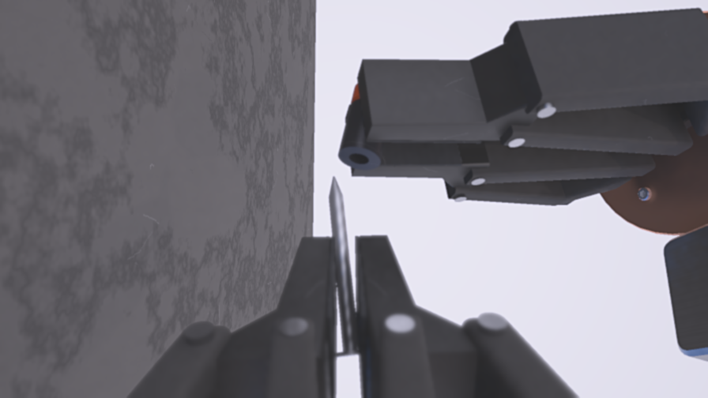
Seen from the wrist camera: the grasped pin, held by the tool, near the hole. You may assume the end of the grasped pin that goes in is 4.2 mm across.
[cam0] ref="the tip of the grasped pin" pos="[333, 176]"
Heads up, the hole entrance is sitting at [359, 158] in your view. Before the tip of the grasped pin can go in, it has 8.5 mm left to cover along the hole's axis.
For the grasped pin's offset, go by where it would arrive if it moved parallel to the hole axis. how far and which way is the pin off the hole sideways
6.0 mm left
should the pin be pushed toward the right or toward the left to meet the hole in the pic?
toward the right
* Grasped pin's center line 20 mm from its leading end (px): [340, 243]
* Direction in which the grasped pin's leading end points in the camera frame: [-0.11, -0.92, 0.37]
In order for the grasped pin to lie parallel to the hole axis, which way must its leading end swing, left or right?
Right
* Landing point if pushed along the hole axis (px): [339, 151]
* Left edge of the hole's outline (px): [349, 156]
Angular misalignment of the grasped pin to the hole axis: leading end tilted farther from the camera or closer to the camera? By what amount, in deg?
1 degree closer
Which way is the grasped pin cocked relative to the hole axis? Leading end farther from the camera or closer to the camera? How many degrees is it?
1 degree closer
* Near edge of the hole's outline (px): [360, 153]
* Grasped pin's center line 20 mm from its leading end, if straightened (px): [318, 241]
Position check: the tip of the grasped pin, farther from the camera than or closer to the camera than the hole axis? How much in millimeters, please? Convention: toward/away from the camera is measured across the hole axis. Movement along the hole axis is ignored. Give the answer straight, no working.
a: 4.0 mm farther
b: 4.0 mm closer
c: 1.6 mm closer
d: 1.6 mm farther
c
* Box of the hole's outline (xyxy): [348, 153, 369, 164]
